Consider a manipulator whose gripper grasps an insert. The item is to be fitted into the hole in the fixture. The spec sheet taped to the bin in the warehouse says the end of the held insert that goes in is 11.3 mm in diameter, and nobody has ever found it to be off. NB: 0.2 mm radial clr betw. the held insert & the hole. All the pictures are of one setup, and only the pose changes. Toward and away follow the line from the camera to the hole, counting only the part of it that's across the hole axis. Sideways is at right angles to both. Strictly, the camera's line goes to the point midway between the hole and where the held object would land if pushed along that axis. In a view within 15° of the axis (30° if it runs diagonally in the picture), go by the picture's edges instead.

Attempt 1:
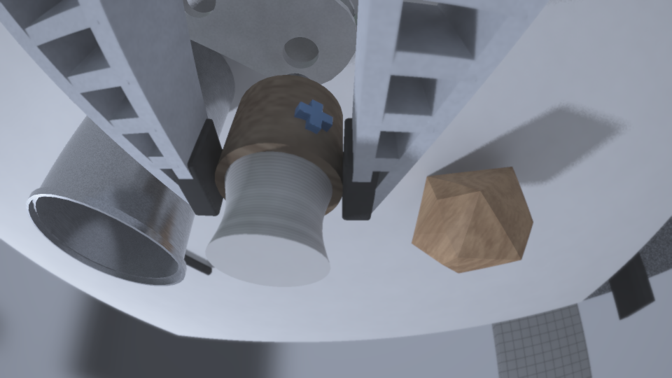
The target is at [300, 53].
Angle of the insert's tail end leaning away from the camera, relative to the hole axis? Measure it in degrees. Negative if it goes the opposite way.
0

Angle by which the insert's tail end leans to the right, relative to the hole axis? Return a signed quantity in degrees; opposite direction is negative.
0

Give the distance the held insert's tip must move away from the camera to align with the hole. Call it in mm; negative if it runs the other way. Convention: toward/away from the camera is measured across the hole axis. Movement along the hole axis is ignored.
-3.7

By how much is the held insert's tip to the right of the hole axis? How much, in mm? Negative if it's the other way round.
0.8

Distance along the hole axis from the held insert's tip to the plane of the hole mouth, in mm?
14.9 mm

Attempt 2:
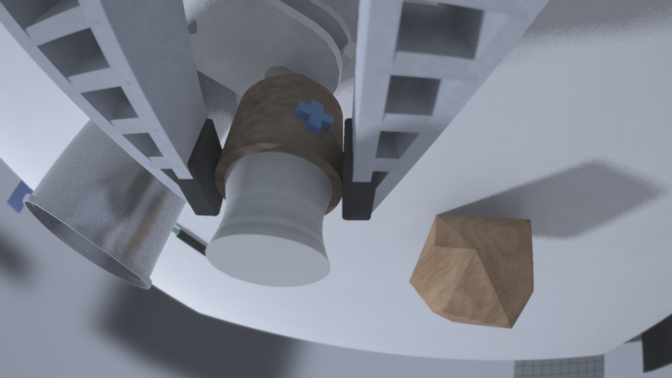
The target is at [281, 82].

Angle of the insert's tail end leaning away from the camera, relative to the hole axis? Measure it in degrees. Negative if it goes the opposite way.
-7

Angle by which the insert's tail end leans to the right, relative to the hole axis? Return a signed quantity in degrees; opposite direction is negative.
10

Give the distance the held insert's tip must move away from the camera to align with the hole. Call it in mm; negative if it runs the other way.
2.9

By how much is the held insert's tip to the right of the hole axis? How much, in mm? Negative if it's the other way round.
4.5

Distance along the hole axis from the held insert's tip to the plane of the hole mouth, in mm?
2.7 mm

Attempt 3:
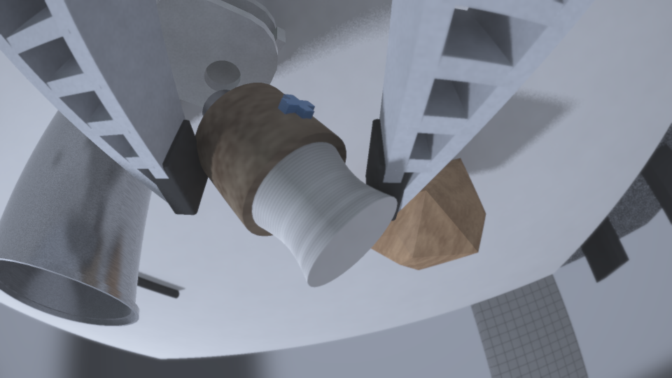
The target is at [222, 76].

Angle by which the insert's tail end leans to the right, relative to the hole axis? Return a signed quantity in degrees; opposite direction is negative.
31

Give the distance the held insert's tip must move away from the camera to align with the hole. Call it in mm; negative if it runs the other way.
-0.8

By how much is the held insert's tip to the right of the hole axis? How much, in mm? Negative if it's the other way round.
1.2

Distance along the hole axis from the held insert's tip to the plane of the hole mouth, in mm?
14.4 mm

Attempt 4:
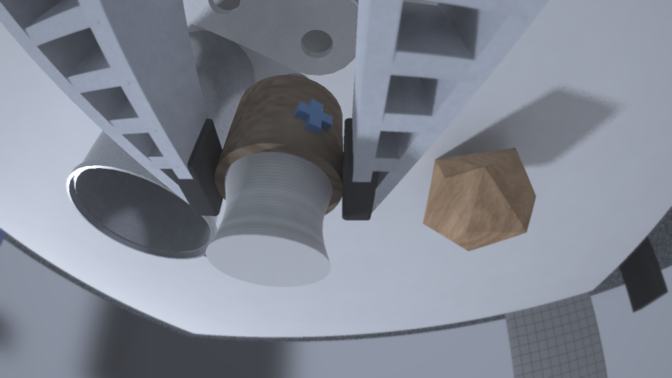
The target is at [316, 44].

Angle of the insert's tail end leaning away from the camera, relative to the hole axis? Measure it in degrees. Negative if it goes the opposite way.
0

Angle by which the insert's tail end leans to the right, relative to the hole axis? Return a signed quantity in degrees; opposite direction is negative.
0

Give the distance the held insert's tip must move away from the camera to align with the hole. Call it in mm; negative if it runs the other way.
-1.0

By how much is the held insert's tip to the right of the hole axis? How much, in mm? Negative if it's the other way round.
-4.2

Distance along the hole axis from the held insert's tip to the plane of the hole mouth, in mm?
28.6 mm

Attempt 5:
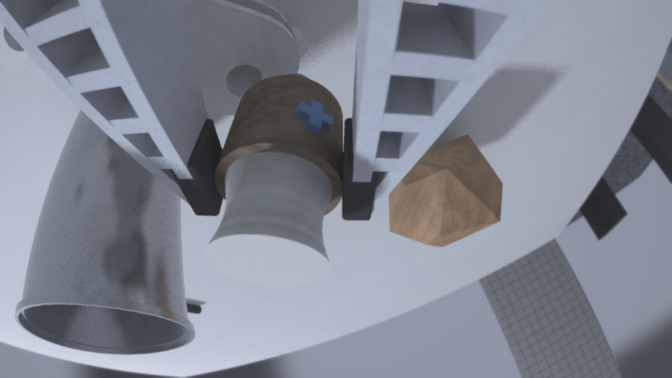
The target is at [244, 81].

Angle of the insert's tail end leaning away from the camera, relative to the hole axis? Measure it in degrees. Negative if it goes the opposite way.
-2

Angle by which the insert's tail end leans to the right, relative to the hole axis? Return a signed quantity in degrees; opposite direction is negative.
-17

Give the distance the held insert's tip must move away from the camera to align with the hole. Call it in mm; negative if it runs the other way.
-1.2

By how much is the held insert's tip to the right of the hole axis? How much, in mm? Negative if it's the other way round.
14.3

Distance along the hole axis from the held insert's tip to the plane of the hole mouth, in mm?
8.8 mm

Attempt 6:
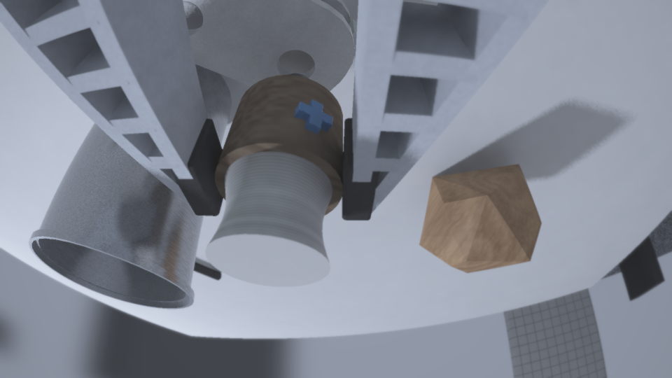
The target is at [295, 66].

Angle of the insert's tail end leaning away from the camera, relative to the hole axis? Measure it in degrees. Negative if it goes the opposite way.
-1

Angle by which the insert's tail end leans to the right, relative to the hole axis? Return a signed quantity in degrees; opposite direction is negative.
-2

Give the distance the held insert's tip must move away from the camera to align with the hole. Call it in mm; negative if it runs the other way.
-2.4

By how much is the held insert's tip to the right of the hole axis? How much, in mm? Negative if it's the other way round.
1.0

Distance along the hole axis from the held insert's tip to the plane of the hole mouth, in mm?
8.4 mm

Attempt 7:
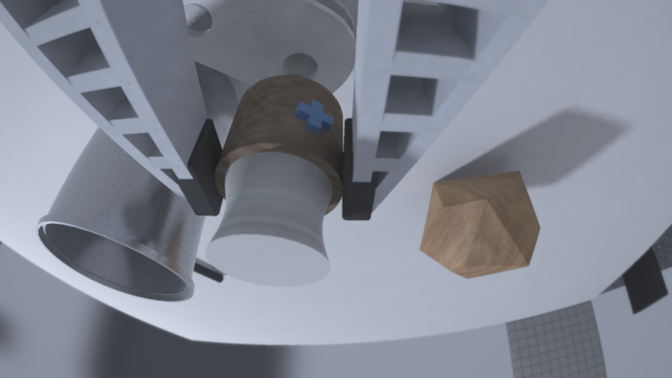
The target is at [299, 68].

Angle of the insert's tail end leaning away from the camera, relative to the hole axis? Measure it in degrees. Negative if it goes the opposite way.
0

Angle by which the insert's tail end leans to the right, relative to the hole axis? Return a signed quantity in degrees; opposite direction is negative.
0

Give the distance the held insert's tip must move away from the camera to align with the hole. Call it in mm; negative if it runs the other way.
0.0

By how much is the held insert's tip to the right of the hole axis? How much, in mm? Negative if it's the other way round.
0.0

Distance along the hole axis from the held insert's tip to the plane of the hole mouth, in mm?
11.4 mm
